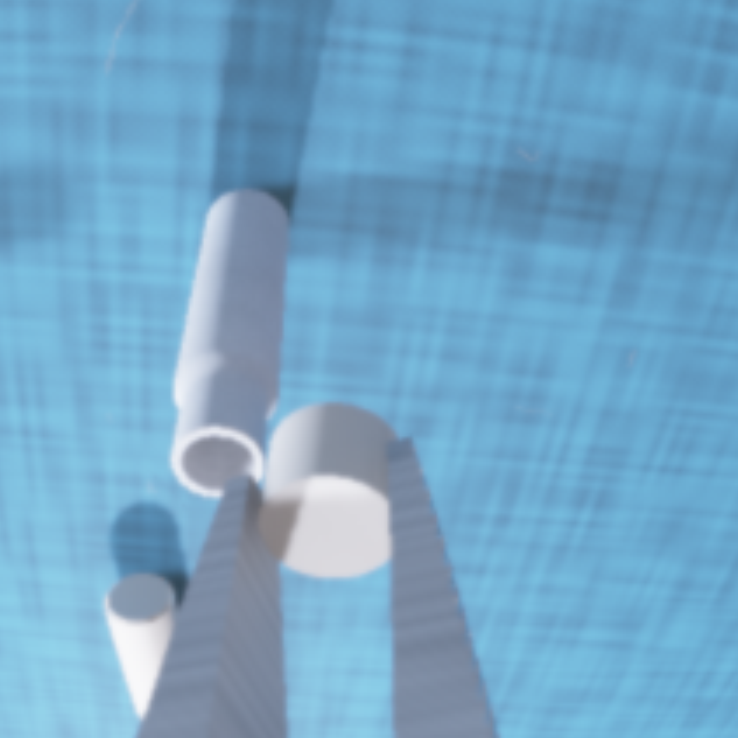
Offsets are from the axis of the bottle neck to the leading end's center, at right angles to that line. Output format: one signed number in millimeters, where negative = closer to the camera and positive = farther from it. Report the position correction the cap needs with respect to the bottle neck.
8.4

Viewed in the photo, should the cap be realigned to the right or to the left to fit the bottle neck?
Left

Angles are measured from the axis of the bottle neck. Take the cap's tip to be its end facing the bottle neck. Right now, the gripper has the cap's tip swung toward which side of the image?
Right
